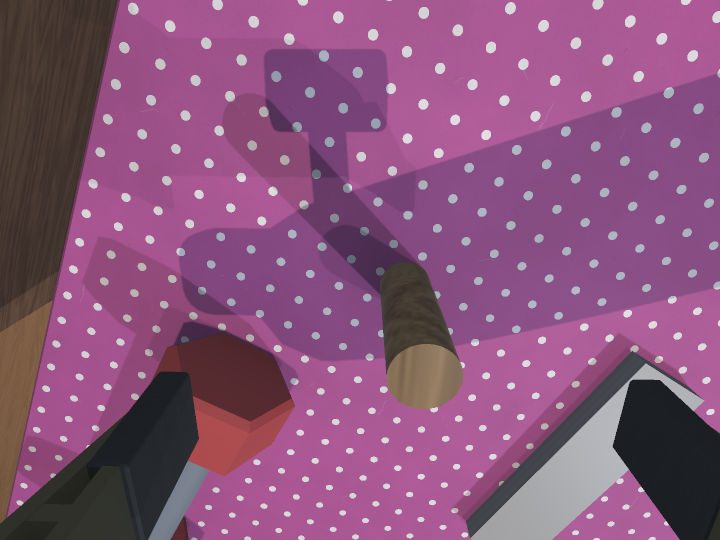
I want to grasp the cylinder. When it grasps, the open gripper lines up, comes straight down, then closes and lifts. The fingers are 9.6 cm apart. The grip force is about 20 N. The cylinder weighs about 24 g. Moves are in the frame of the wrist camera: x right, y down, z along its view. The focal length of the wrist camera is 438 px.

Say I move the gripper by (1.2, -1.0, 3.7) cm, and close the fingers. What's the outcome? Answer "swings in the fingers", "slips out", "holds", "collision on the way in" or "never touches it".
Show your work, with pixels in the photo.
Open fingertips: (277, 338) and (586, 343)
Their height above the table: 8.2 cm
Way in: clear.
Between the pads: nothing. They close 0.3 cm short of it.
Answer: never touches it

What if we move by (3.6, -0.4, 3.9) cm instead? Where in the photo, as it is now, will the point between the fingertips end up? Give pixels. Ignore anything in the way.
(507, 357)

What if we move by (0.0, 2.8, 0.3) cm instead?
(405, 527)

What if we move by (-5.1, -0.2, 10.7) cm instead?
(273, 332)

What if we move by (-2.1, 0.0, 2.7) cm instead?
(321, 380)

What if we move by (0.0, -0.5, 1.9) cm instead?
(399, 368)

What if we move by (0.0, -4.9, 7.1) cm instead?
(386, 227)

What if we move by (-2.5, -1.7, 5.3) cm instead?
(319, 311)
